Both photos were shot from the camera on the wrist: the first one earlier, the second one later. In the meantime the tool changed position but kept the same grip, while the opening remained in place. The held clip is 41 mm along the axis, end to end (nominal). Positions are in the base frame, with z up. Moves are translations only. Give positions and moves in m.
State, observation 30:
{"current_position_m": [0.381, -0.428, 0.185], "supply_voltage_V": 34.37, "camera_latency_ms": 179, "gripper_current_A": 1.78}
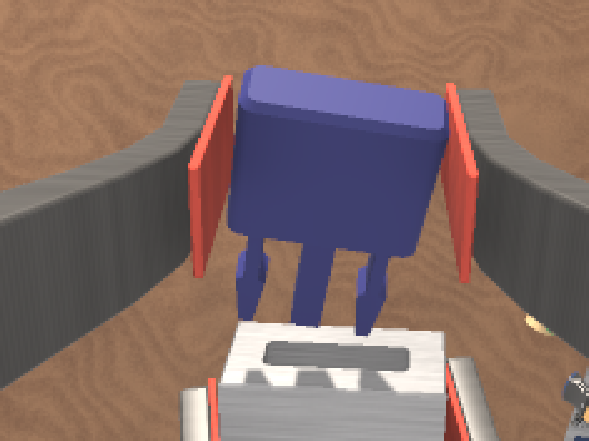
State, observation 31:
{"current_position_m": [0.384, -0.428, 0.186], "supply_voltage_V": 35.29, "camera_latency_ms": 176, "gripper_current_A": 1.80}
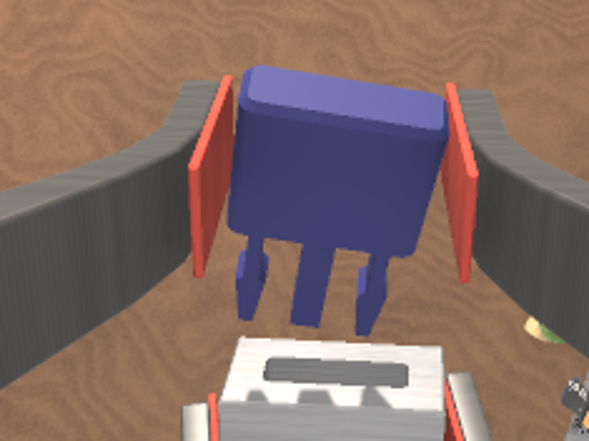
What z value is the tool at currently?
0.186
